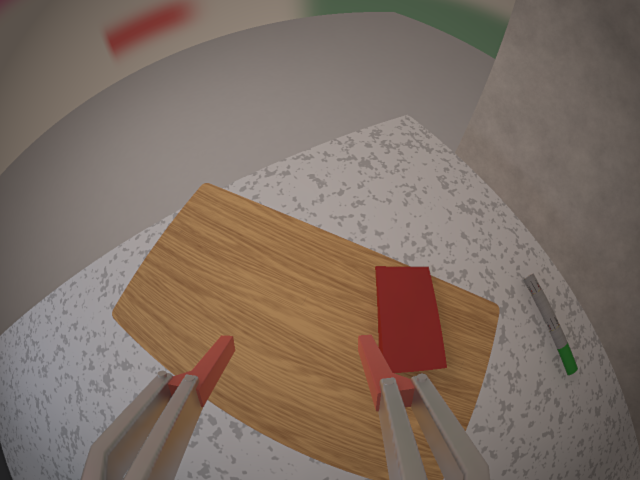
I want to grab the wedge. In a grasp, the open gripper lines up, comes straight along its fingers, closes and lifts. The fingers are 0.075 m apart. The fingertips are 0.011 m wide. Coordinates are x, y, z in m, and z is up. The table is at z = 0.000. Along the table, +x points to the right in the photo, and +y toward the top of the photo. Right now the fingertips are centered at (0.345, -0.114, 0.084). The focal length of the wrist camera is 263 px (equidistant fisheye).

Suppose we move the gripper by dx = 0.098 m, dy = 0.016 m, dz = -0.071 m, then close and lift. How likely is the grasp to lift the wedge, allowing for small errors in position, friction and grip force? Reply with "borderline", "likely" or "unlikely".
likely

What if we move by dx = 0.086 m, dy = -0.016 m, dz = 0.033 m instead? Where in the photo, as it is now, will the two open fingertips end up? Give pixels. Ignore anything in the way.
(391, 371) and (513, 347)

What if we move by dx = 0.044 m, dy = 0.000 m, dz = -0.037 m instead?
(308, 352) and (408, 345)

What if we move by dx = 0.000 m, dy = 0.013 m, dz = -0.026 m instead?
(246, 330) and (352, 329)

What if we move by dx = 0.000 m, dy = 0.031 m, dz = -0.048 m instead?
(255, 313) and (348, 311)
